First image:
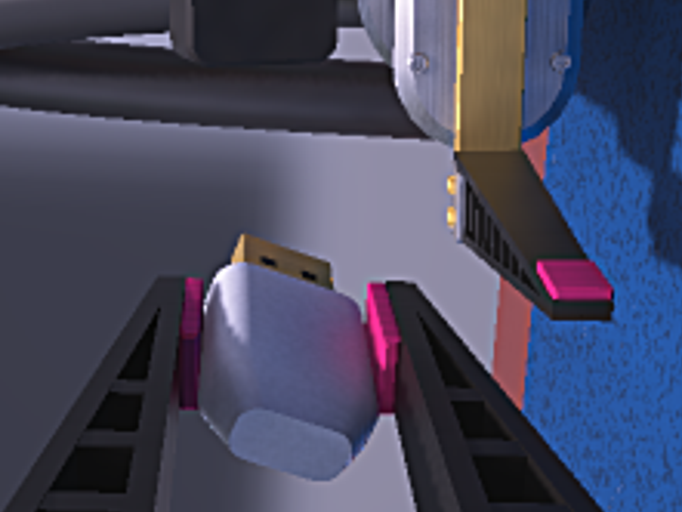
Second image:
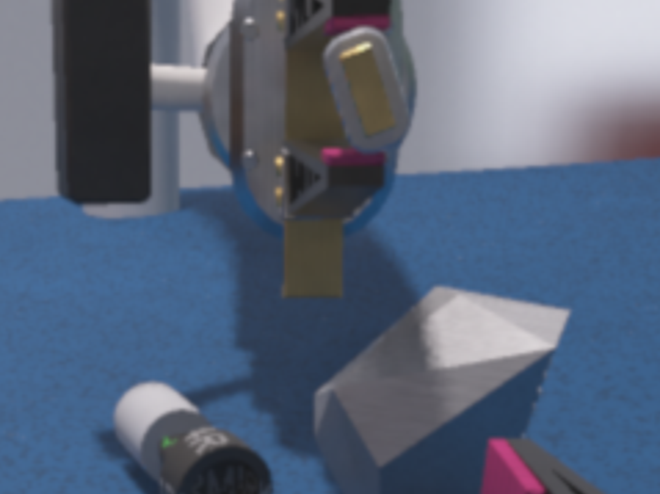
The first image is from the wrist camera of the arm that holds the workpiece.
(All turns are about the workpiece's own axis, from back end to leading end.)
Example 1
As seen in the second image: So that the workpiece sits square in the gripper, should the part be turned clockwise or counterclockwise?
Clockwise

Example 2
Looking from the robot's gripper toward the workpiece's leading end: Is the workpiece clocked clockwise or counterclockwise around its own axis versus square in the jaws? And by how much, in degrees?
Clockwise, 19°
